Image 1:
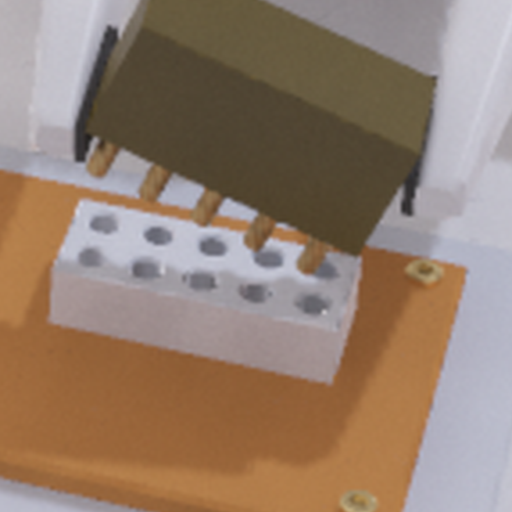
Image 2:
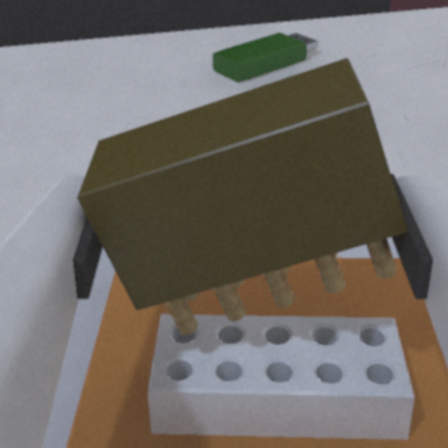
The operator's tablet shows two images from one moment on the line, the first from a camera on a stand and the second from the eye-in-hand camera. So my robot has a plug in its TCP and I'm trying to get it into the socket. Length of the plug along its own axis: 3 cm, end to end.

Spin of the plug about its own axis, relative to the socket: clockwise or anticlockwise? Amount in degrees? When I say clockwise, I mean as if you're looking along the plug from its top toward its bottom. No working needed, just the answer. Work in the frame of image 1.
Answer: anticlockwise, 2 degrees

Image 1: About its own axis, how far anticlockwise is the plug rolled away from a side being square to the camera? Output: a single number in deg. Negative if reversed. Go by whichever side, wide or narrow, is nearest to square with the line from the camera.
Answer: +9

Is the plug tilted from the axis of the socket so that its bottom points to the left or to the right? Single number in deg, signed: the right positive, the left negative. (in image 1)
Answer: -19

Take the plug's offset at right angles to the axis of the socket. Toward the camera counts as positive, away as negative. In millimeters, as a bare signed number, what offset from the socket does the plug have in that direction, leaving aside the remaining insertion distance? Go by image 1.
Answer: 2.0

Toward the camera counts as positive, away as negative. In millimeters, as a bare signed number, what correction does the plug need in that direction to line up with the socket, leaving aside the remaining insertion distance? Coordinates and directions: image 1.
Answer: -2.0

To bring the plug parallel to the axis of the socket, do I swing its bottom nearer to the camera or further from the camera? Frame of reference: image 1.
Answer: nearer

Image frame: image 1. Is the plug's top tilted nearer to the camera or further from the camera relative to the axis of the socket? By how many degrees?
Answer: nearer, 5 degrees
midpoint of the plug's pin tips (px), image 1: (205, 200)
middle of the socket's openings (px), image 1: (207, 262)
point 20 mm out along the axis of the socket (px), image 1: (217, 149)
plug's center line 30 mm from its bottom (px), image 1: (290, 53)
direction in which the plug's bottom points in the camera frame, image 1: [-0.29, 0.73, 0.61]
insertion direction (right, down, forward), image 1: [0.01, 0.85, 0.53]
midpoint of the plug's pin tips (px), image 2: (283, 283)
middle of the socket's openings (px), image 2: (278, 351)
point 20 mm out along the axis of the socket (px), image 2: (280, 253)
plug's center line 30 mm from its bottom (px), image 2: (218, 123)
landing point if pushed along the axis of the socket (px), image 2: (281, 341)
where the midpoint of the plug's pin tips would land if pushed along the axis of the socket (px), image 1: (199, 270)
